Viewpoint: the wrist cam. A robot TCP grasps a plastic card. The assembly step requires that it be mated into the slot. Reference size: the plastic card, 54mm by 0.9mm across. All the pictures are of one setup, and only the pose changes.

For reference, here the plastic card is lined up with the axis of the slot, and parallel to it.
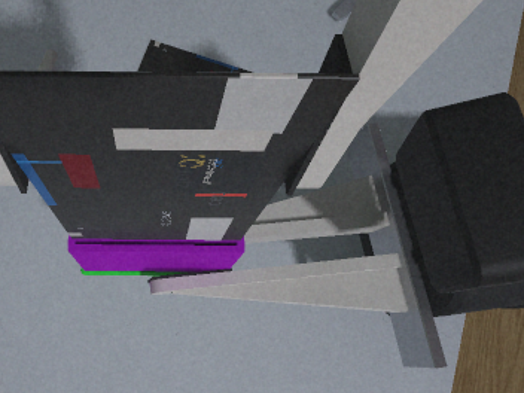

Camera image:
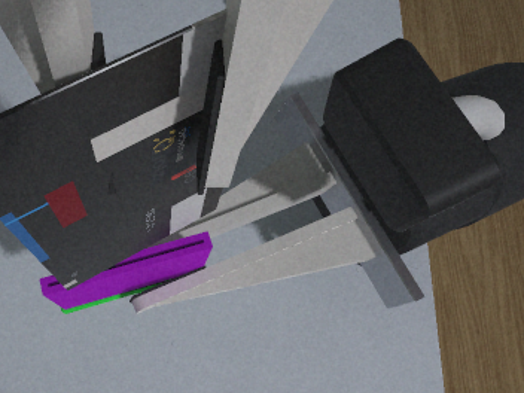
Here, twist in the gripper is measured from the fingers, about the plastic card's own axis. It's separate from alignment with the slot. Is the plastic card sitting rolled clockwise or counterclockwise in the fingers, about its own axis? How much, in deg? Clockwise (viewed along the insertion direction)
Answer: 30 degrees counterclockwise

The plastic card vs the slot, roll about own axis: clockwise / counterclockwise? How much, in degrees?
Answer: 14 degrees counterclockwise
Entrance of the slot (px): (127, 262)
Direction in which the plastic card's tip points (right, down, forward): [0.01, 0.34, 0.94]

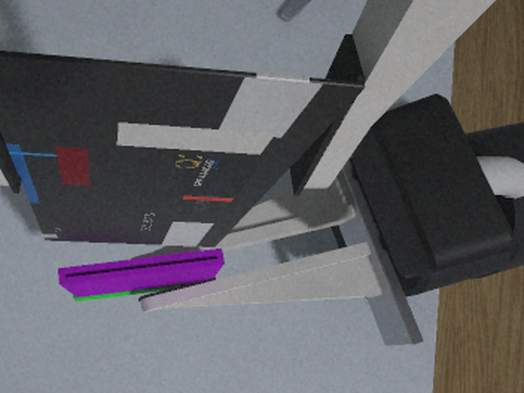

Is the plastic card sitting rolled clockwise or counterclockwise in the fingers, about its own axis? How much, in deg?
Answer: 0 degrees

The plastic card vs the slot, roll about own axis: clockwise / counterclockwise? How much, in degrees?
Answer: 8 degrees clockwise
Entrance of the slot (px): (141, 266)
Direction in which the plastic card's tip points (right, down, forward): [-0.13, 0.31, 0.94]

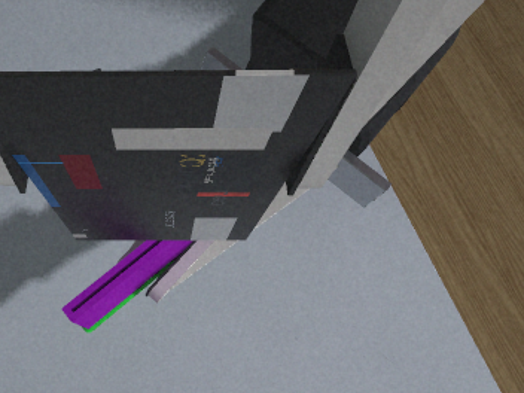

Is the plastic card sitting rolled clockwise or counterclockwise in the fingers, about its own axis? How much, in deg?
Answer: 0 degrees

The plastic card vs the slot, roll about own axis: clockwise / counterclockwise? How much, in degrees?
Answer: 40 degrees clockwise
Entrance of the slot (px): (136, 259)
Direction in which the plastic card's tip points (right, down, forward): [0.02, 0.28, 0.96]
